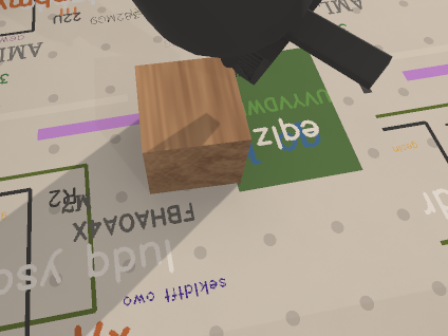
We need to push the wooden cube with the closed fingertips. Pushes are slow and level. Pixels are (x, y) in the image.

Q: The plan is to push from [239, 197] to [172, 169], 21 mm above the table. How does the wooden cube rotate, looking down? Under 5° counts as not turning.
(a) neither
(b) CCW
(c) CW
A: c
